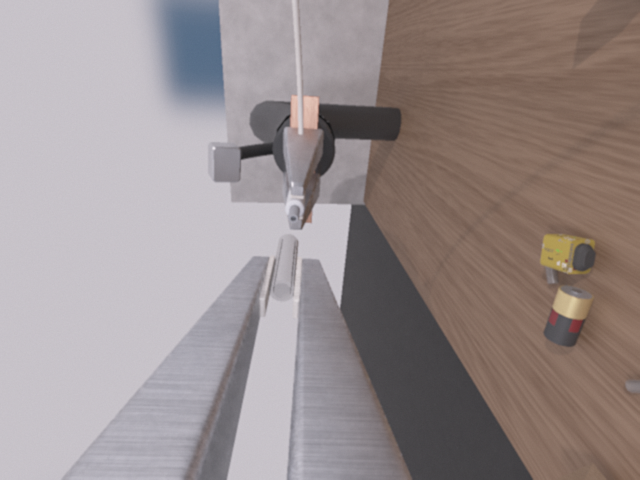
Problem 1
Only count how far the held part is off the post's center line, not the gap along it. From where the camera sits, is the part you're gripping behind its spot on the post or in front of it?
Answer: Behind
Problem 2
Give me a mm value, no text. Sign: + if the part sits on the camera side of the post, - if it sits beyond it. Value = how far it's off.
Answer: -2
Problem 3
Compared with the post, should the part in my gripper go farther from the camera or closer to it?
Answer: It should go closer to the camera.
